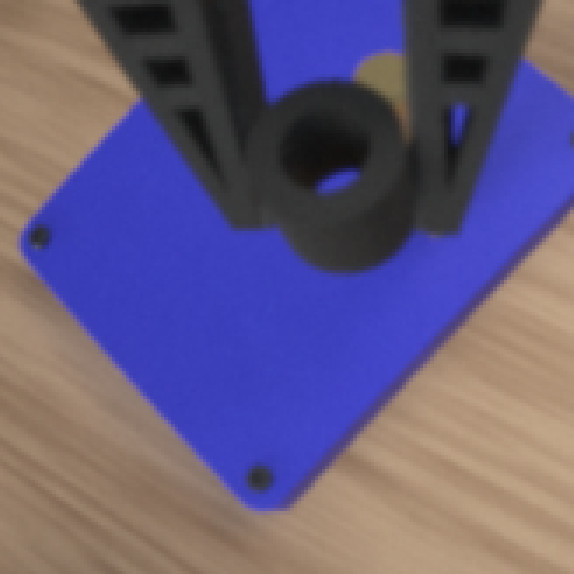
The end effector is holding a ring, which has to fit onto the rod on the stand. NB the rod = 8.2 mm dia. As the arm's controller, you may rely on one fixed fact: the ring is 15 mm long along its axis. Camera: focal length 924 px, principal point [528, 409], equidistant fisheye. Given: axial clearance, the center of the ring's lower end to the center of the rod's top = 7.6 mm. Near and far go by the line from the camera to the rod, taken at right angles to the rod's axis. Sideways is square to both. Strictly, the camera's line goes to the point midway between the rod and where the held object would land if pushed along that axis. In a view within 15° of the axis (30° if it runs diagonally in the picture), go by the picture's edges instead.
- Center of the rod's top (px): [383, 76]
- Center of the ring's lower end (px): [349, 208]
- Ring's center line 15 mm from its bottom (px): [324, 148]
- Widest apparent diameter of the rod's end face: 52 px
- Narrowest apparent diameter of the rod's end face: 43 px
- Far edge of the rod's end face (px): [373, 57]
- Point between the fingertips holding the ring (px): [348, 210]
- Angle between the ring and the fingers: 24°
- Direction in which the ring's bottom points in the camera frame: [-0.02, 0.18, 0.98]
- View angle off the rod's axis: 30°
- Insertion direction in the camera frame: [0.04, 0.12, 0.99]
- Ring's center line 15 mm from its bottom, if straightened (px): [314, 156]
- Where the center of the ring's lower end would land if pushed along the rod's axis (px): [364, 230]
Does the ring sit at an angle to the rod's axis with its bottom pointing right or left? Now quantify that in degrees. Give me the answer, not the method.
Left, 4°
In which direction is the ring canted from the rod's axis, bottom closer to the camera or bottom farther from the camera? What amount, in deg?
Closer, 1°
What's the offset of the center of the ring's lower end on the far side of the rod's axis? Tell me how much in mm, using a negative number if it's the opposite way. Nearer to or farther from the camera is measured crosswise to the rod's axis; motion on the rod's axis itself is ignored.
-17.4
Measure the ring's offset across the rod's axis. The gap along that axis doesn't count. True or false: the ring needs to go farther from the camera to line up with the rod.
True
